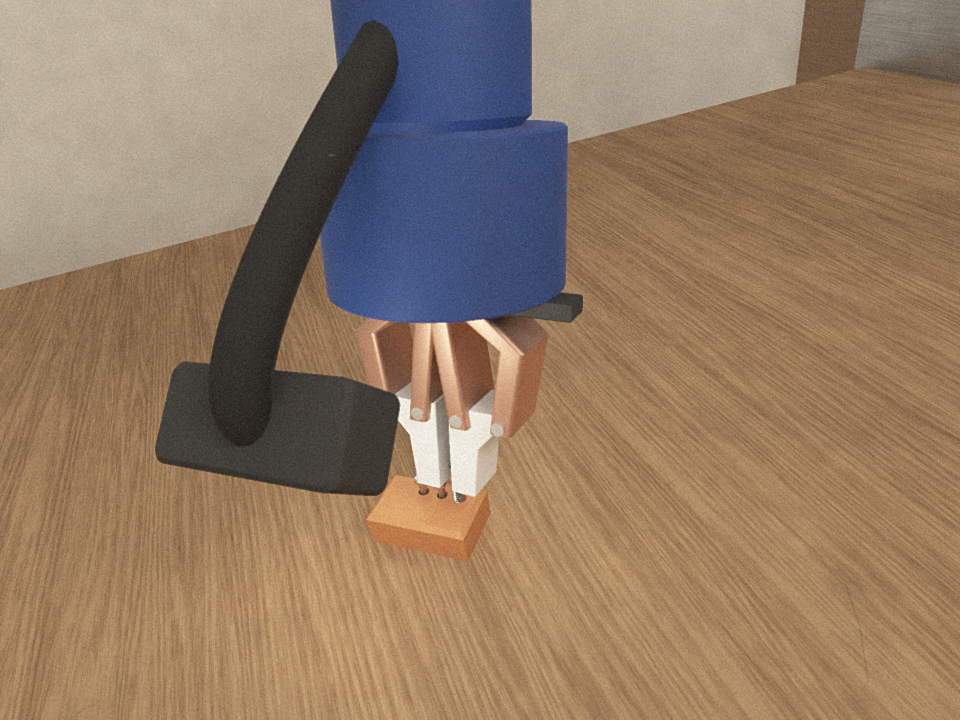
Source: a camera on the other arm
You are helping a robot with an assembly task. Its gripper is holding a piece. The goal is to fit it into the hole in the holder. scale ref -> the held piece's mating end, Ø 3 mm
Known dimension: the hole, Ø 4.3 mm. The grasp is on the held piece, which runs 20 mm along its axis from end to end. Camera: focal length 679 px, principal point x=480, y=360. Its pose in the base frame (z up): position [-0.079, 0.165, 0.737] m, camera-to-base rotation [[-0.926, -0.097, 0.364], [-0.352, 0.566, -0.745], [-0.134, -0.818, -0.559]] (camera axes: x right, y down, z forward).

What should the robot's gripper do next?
Swing the piece's back end 6 degrees left and 4 degrees away from the camera, pivoting on its tip. Shift the piece 1.1 mm right and 1.9 mm away from the camera. Then slide it straight in.
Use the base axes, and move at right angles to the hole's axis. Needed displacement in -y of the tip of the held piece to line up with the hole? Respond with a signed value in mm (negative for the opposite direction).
2.2
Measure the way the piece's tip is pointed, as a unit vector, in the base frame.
[0.12, -0.01, -0.99]
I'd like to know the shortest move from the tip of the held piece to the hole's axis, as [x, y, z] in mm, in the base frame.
[0.0, -2.2, 0.0]
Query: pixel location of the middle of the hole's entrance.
x=461, y=498
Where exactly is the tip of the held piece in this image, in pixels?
x=458, y=499
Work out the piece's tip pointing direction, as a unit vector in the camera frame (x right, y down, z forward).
[0.02, 0.80, 0.60]
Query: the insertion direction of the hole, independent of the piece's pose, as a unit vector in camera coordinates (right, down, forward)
[0.13, 0.82, 0.56]
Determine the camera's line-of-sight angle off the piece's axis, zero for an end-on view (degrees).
41
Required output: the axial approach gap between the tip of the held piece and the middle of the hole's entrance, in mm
1.4
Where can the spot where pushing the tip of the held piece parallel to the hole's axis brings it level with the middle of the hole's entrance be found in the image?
x=458, y=502
